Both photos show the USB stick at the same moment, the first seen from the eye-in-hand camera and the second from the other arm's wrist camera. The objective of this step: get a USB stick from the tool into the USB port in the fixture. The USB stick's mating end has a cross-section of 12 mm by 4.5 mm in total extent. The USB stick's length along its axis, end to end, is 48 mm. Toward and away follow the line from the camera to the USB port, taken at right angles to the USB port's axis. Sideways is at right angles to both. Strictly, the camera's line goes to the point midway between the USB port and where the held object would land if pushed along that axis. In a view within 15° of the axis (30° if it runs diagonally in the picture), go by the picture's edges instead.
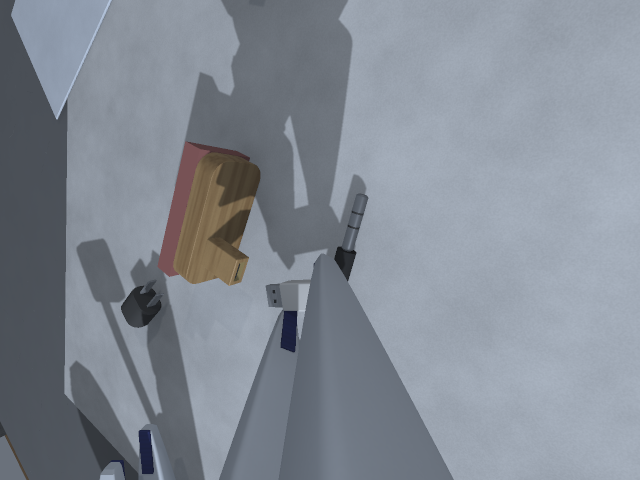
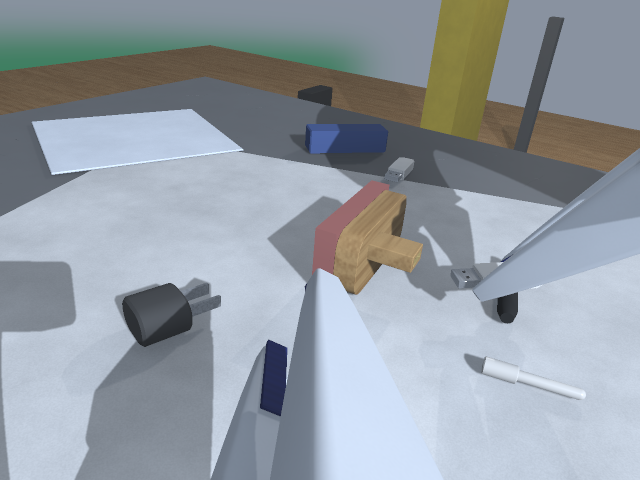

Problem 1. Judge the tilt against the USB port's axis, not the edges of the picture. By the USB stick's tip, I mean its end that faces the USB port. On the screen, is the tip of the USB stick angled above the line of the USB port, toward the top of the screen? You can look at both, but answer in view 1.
No
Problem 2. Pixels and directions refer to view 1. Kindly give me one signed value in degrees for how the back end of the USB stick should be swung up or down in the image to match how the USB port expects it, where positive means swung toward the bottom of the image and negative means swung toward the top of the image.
+26°
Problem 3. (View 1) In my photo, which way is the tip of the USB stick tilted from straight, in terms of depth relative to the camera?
Away from the camera
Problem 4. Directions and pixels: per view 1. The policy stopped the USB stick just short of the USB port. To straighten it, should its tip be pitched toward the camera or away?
Its tip should be pitched toward the camera.
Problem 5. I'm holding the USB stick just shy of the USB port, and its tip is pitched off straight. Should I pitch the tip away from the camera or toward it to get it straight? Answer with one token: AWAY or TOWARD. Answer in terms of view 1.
TOWARD
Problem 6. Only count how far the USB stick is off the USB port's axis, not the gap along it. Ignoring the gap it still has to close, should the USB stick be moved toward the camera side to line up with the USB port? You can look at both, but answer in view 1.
Yes
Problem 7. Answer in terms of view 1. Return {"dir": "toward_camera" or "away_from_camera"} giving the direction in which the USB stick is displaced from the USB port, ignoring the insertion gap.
{"dir": "away_from_camera"}
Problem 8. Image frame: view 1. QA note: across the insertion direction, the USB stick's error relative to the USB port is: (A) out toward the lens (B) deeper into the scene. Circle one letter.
B
